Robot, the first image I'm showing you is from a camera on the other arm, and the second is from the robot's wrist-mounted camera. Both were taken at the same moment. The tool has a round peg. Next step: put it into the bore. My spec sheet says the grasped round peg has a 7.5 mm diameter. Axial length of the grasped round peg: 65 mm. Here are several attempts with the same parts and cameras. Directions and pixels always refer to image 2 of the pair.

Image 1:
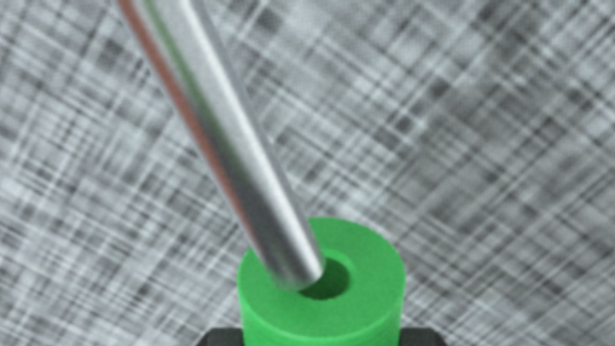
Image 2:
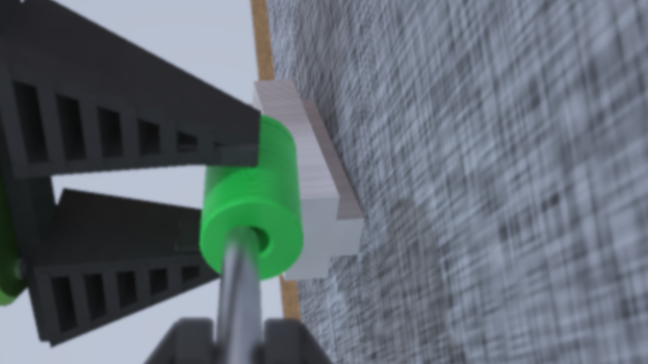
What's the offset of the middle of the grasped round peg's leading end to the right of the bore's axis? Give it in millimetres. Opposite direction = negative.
-2
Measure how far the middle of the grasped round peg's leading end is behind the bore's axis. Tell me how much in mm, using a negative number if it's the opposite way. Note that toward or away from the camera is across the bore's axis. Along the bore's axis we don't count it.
-3
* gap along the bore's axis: 3 mm

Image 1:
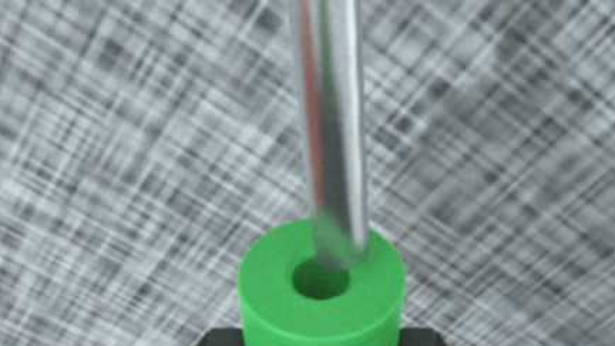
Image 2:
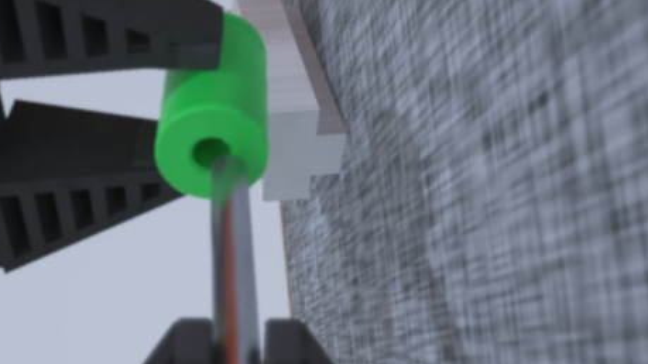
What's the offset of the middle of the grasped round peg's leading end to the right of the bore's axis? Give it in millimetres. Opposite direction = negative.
3
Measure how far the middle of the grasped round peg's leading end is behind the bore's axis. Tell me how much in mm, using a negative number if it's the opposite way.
3
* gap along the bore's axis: 1 mm

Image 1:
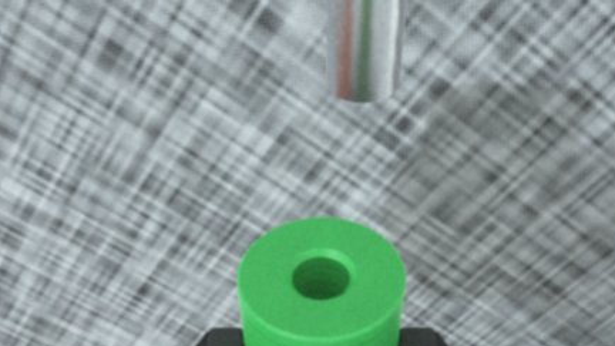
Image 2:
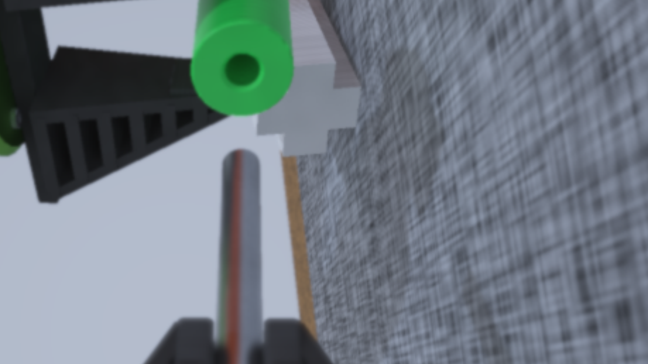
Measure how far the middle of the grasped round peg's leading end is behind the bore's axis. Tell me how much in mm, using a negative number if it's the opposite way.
4
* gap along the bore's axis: 29 mm

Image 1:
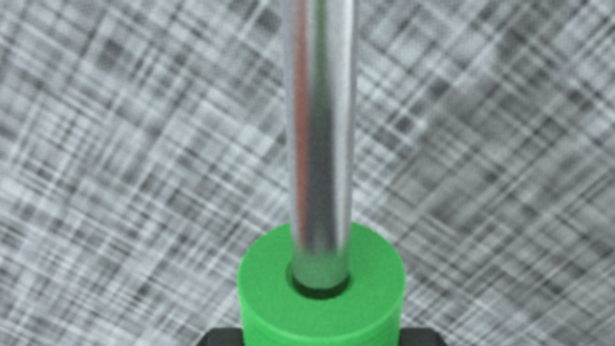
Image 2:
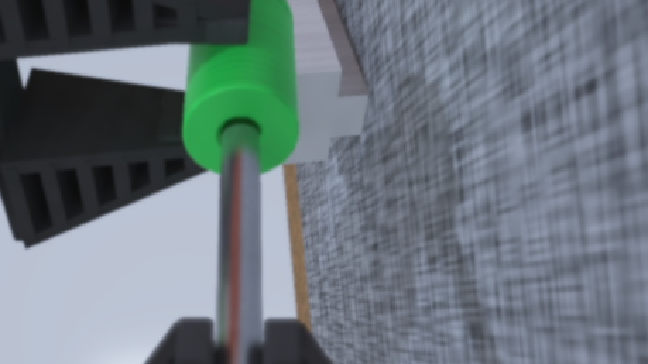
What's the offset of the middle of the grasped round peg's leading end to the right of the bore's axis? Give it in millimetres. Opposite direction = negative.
0
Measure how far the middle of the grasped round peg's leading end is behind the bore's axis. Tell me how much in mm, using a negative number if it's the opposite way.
0
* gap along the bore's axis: 1 mm

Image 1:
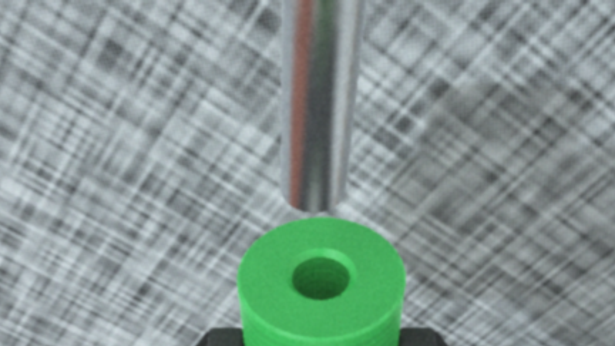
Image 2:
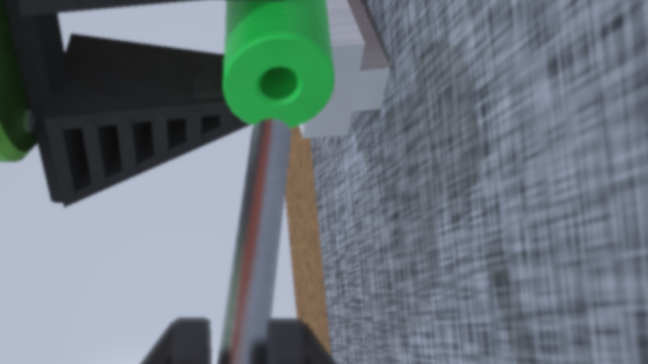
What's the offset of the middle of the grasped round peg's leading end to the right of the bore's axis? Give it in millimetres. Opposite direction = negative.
-2
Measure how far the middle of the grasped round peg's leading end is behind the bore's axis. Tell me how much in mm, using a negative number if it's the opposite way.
-1
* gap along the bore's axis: 16 mm
